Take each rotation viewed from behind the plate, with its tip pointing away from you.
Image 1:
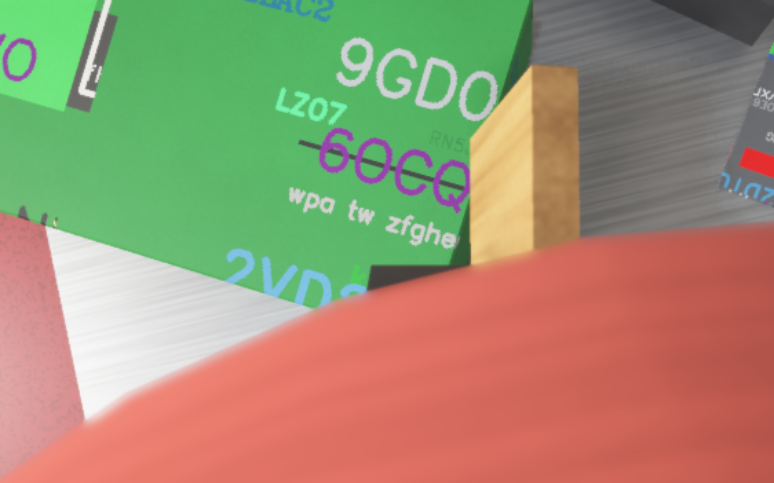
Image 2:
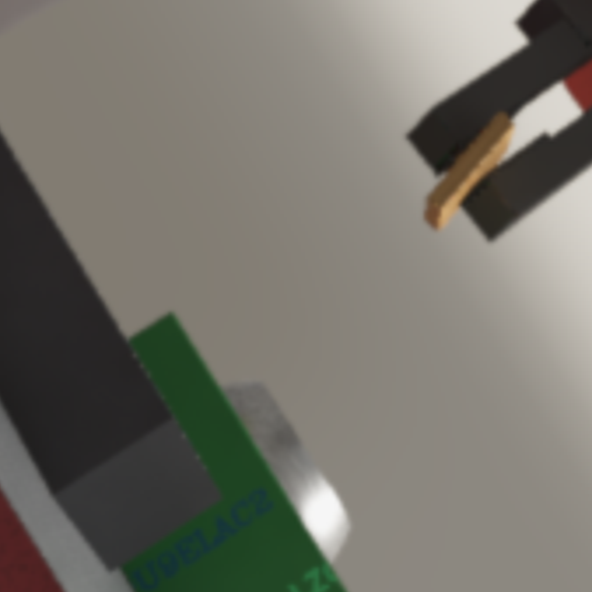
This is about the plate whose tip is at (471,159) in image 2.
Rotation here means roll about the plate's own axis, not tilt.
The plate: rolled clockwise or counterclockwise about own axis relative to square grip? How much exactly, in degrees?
clockwise, 11.1 degrees
